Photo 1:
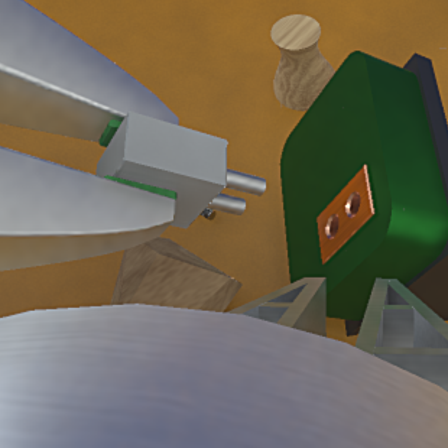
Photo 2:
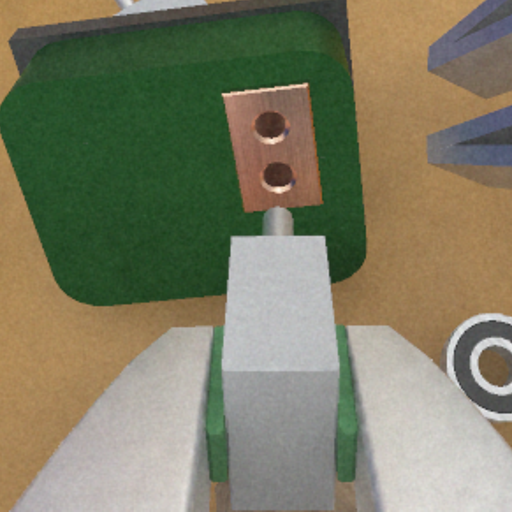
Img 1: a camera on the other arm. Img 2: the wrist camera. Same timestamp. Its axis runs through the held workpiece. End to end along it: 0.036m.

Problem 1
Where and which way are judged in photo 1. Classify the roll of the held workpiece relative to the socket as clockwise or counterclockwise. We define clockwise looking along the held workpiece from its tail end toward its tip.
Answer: clockwise

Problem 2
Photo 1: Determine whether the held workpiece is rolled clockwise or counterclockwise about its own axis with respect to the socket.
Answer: clockwise

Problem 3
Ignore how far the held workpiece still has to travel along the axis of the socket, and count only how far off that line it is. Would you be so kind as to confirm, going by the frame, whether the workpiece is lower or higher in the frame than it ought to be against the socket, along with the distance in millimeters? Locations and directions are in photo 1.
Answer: Lower, 1 mm

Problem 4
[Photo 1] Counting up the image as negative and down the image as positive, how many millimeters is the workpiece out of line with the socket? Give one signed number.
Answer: +1 mm

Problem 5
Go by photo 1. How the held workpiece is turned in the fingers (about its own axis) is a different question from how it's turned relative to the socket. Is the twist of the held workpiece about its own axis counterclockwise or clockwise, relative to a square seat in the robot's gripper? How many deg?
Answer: 0°

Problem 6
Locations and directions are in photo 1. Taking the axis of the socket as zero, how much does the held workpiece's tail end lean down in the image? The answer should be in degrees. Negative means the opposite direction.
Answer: -1
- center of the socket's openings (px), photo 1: [342, 215]
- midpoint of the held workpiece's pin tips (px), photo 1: [251, 197]
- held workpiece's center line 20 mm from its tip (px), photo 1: [176, 178]
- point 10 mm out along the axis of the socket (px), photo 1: [311, 208]
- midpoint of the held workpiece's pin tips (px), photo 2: [278, 248]
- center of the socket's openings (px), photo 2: [274, 152]
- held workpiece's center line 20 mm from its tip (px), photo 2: [279, 342]
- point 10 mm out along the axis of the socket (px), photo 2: [274, 182]
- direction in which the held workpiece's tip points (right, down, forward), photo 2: [0.01, -0.44, 0.90]
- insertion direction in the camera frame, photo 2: [0.01, -0.47, 0.88]
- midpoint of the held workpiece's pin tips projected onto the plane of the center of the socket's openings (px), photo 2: [276, 155]
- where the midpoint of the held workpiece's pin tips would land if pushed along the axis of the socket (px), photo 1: [341, 217]

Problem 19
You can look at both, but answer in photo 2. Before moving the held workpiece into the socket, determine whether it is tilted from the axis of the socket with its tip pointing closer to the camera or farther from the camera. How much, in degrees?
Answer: 2° farther

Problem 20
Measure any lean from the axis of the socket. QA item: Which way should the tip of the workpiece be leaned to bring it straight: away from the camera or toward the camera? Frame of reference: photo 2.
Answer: The tip should be leaned 2° toward the camera.
